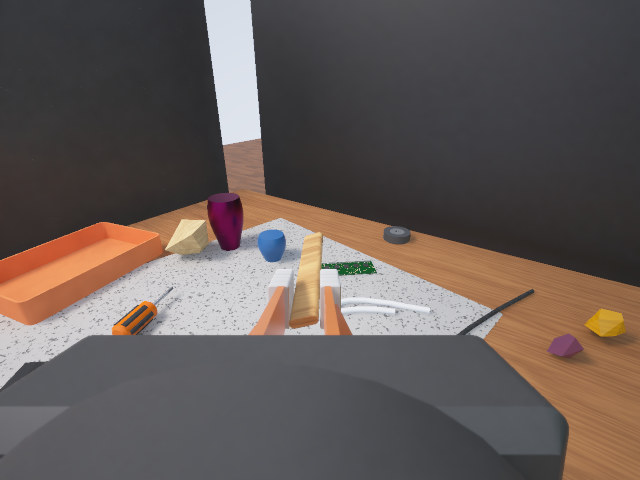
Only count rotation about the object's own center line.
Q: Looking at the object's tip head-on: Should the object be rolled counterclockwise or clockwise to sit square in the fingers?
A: counterclockwise

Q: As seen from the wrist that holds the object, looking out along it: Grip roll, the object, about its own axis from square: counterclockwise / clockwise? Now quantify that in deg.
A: counterclockwise, 17 deg

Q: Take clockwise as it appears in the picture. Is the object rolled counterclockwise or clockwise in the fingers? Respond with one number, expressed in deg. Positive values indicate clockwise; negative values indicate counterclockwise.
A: -17
